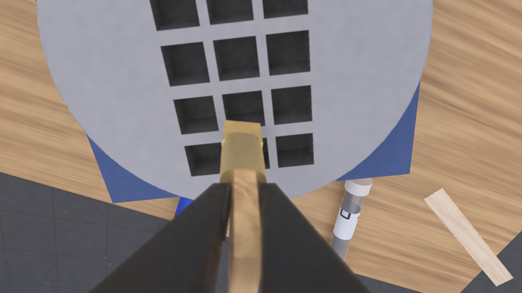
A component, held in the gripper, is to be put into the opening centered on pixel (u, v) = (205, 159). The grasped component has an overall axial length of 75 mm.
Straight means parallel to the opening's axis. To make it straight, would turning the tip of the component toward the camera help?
Yes
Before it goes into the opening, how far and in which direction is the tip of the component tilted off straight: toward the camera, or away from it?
3.0° away from the camera
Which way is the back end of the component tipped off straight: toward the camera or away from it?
The back end is tipped toward the camera.
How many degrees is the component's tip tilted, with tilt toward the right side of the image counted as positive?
-1.6°
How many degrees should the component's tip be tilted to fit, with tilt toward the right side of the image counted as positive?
1.6°
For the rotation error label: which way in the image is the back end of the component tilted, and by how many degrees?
Right, 1.6°
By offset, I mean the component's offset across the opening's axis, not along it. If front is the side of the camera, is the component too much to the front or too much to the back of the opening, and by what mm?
Too much to the front, 17.0 mm.
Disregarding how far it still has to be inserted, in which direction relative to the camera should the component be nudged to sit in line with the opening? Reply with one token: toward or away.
away
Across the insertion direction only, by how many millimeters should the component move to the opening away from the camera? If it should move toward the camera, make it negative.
+17.0 mm
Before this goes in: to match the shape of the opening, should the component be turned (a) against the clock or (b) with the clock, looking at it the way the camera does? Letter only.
a
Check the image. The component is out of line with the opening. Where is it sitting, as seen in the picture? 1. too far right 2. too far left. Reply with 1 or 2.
1
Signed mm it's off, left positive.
-12.9 mm
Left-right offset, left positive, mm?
-12.9 mm
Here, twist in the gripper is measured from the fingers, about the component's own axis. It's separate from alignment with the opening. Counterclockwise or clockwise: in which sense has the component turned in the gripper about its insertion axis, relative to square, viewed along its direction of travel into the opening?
Clockwise
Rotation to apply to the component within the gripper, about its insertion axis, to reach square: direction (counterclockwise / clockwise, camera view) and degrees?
counterclockwise, 7.2°
